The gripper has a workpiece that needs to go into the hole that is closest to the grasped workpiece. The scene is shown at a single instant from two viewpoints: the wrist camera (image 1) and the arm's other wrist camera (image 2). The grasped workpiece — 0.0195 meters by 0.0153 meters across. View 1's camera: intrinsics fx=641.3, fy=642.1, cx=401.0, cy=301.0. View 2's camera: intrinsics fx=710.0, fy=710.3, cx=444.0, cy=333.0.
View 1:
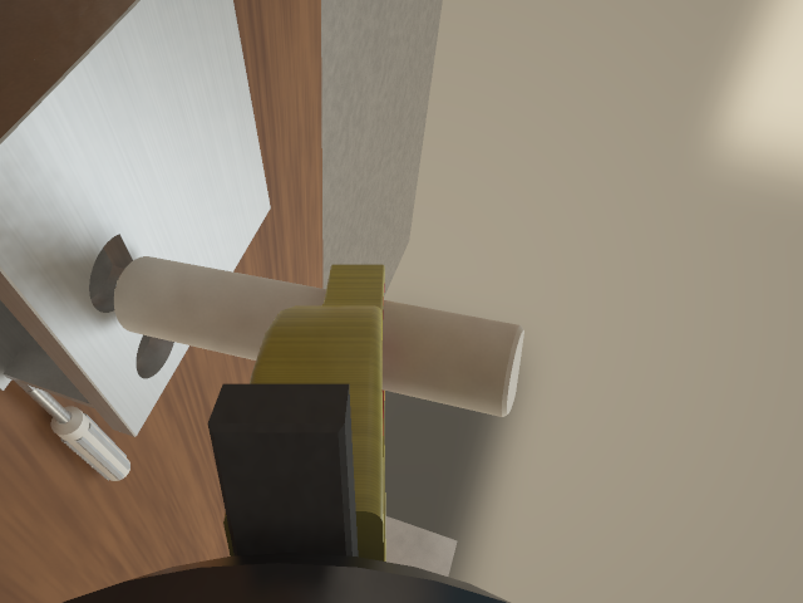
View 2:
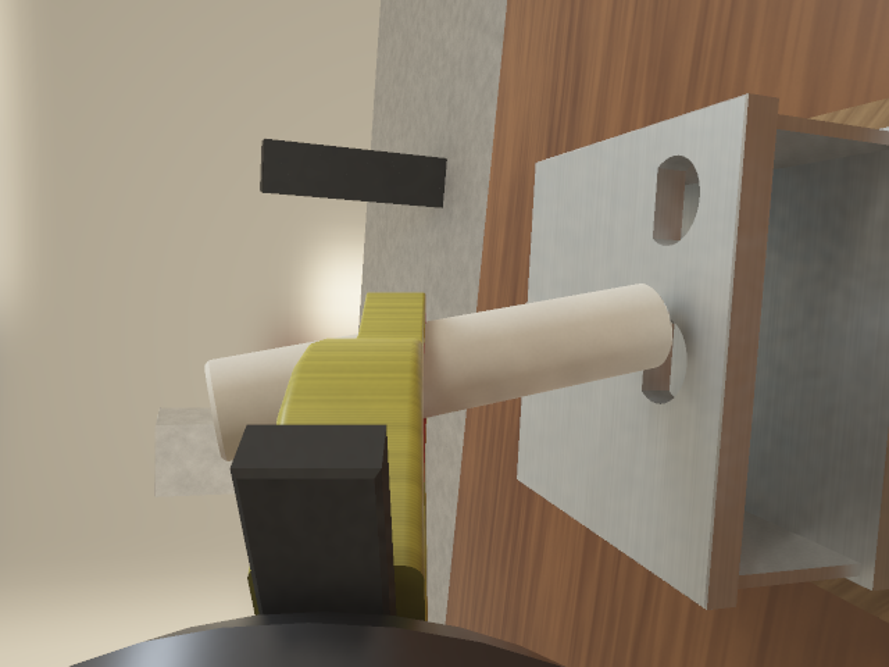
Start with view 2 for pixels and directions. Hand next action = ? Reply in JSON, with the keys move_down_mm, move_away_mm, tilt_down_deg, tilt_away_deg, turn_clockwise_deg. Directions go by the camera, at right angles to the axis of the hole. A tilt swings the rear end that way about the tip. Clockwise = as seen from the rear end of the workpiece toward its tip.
{"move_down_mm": 7.9, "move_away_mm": 0.4, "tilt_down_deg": -11, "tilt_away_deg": -1, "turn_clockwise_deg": -35}
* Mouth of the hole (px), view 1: (117,272)
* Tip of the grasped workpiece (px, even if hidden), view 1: (139,293)
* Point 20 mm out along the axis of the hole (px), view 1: (192,296)
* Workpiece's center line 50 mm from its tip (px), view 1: (318,331)
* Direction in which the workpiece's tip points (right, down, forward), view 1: [-0.94, -0.17, 0.29]
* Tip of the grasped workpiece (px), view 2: (648,325)
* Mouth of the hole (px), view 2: (658,359)
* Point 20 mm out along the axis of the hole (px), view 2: (581,358)
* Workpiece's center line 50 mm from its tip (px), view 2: (441,366)
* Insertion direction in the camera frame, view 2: [0.95, 0.03, 0.31]
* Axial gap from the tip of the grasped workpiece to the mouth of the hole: 0.0033 m
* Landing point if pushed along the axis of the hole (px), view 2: (660,325)
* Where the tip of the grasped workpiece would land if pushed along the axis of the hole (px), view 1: (127,290)
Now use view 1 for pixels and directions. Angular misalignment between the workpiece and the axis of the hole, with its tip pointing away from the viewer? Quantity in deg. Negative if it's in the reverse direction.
+10.3
